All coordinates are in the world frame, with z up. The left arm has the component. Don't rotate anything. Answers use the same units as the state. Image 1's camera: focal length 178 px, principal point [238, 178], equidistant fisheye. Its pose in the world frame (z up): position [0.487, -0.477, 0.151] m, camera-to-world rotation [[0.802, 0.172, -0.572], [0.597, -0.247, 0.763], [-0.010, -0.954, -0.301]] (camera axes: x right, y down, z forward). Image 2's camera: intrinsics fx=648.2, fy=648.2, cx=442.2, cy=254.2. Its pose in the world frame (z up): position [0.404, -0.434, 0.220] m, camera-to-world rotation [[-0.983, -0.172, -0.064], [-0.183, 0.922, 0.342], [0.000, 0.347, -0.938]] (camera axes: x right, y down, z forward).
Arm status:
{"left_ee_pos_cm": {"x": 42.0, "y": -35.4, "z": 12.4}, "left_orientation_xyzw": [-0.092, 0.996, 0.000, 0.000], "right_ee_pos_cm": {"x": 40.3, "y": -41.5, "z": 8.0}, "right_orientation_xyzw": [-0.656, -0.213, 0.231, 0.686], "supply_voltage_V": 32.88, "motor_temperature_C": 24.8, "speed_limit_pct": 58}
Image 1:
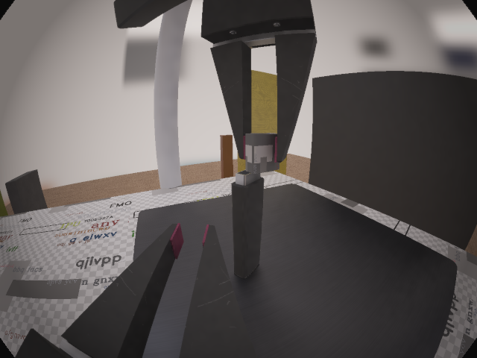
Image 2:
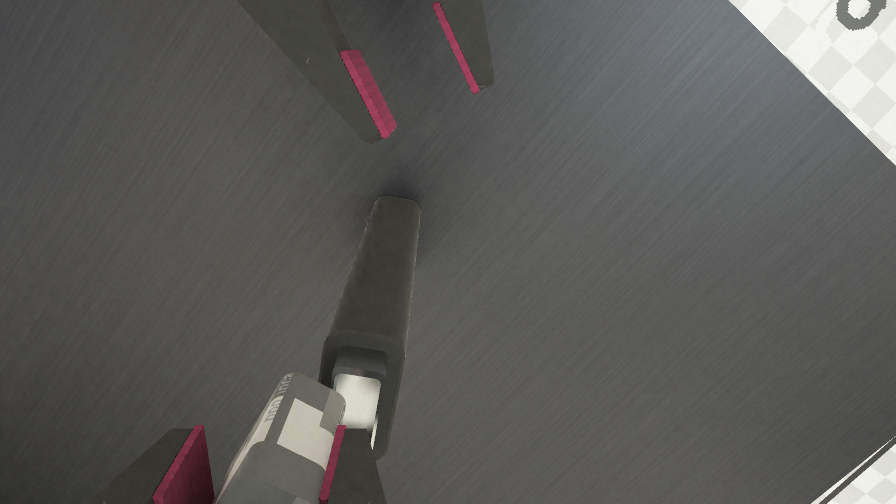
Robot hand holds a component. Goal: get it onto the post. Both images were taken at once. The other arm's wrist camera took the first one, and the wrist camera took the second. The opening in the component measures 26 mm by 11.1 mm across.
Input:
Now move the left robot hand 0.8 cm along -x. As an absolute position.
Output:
{"x": 41.2, "y": -35.4, "z": 12.4}
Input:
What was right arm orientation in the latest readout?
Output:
[-0.656, -0.213, 0.231, 0.686]
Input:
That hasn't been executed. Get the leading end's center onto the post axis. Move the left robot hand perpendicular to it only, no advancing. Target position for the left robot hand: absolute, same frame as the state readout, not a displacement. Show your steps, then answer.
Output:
Now at {"x": 42.0, "y": -35.4, "z": 12.4}
Move by {"x": -1.2, "y": -0.4, "z": 0.0}
x: 42.0 - 1.2 = 40.8
y: -35.4 - 0.4 = -35.8
z: 12.4 + 0.0 = 12.4
Answer: {"x": 40.8, "y": -35.8, "z": 12.4}
